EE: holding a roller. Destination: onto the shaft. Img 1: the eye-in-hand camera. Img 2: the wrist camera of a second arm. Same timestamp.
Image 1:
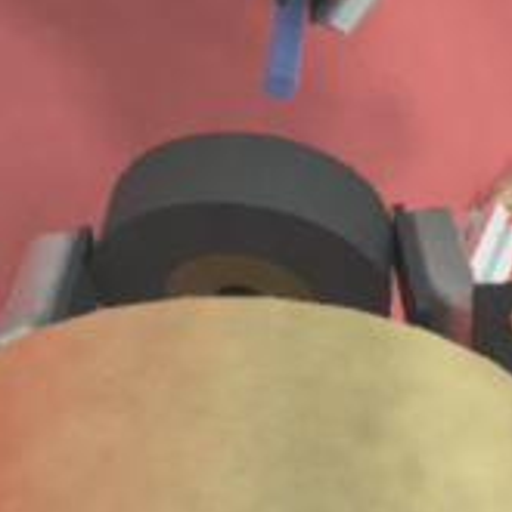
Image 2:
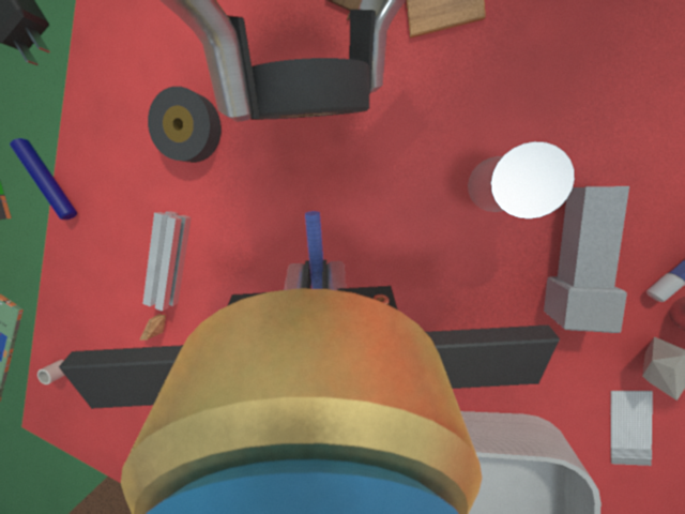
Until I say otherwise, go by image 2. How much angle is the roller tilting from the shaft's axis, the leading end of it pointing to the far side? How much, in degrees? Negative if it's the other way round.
-2

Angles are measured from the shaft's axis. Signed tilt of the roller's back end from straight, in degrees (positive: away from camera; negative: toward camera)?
+2°

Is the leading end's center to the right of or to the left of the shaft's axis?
right

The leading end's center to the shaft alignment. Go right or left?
left

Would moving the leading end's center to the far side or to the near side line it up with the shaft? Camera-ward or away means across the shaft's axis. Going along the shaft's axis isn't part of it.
far side

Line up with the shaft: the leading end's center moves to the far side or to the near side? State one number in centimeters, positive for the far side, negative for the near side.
0.2
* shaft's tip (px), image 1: [278, 87]
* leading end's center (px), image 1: [251, 227]
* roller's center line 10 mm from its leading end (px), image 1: [242, 282]
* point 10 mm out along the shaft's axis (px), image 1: [272, 126]
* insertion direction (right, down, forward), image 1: [0.10, -0.71, 0.69]
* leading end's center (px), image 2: [308, 115]
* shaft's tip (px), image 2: [312, 213]
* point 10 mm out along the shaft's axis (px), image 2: [310, 187]
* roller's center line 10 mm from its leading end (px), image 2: [305, 81]
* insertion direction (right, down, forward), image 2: [0.05, 0.91, 0.40]
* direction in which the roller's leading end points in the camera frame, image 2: [0.07, 0.93, 0.37]
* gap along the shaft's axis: 3.5 cm
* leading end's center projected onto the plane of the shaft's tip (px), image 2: [316, 214]
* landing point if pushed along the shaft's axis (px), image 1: [276, 76]

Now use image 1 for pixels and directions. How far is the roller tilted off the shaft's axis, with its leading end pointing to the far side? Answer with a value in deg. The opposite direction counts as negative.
-2
